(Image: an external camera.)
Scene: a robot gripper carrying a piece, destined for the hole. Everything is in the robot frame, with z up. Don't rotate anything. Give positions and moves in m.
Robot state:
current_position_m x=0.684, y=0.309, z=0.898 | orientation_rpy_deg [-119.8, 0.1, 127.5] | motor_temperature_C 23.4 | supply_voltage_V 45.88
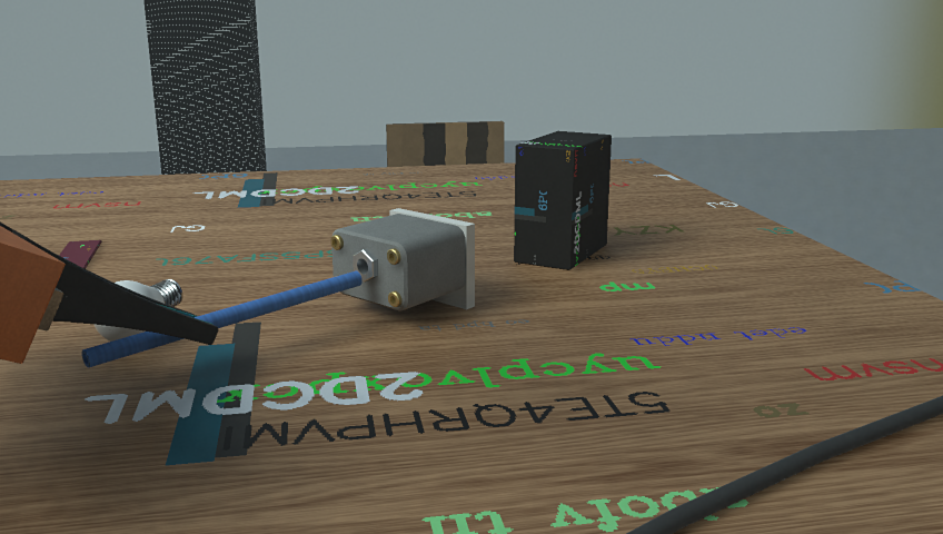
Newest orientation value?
[-119.8, 0.1, 127.5]
